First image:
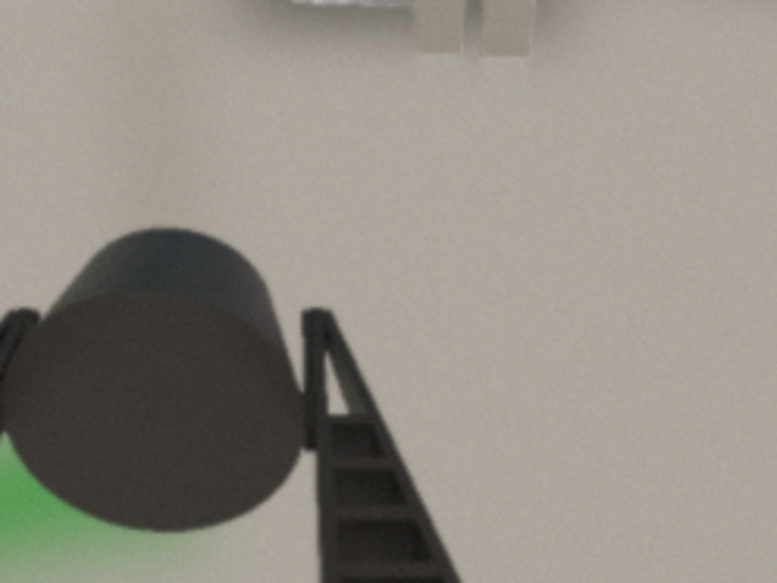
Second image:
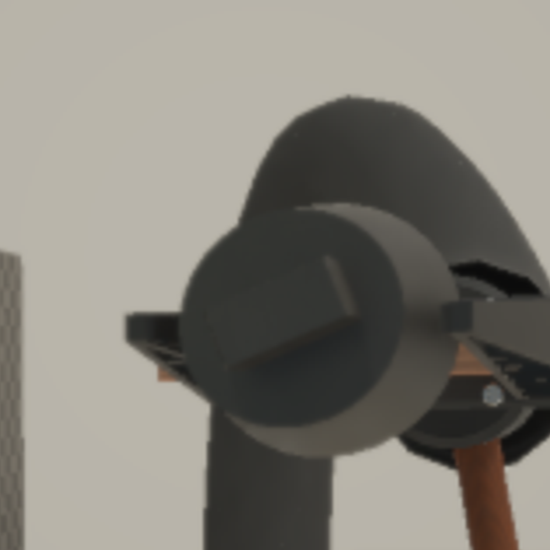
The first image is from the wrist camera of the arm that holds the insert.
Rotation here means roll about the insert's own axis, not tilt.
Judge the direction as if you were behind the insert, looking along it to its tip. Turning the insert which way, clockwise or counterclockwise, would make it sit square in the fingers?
Counterclockwise
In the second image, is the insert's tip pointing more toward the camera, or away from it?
Toward
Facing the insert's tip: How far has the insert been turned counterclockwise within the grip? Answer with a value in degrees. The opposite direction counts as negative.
21
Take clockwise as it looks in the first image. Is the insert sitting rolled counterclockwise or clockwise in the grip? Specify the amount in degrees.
Clockwise, 21 degrees
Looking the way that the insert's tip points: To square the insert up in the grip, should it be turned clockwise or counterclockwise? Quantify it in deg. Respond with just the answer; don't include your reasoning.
Counterclockwise, 21 degrees
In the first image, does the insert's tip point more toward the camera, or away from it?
Away
